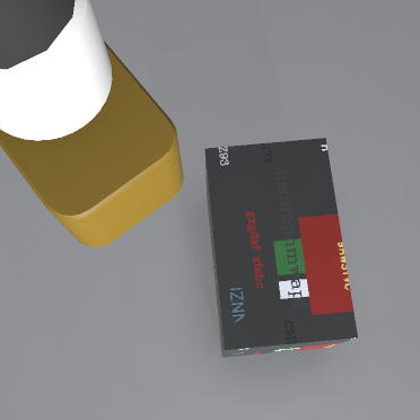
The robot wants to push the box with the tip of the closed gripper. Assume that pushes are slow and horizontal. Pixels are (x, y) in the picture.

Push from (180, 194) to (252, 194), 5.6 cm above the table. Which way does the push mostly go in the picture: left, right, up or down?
right

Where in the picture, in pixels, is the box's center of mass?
(270, 255)

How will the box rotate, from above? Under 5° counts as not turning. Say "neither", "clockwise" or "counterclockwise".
clockwise
